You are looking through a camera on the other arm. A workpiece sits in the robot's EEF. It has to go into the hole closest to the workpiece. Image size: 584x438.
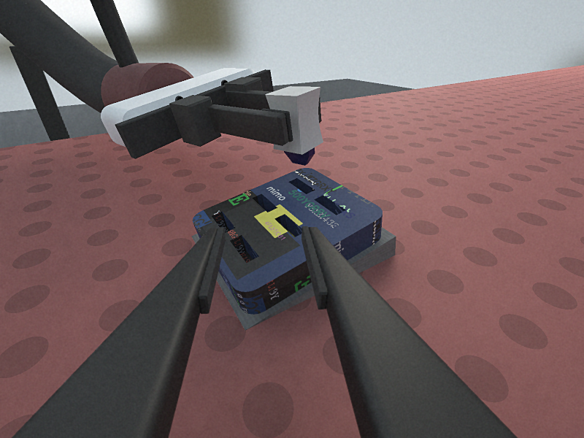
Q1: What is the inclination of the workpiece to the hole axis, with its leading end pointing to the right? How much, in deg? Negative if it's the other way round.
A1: -1
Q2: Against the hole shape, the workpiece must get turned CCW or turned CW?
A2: CW
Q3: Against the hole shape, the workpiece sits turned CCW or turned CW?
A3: CCW
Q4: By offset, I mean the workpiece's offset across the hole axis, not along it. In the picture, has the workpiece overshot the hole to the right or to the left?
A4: It has overshot to the right.
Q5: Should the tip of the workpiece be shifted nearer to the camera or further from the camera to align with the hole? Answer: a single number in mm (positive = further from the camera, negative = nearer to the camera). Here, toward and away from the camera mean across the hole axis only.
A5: -6.6
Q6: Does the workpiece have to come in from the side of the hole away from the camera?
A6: Yes
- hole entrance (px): (301, 185)
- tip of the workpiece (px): (300, 163)
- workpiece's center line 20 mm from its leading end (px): (296, 125)
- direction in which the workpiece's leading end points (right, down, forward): [0.12, 0.83, 0.54]
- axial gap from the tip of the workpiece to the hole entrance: 9.7 mm
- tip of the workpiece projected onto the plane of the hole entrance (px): (302, 179)
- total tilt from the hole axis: 4°
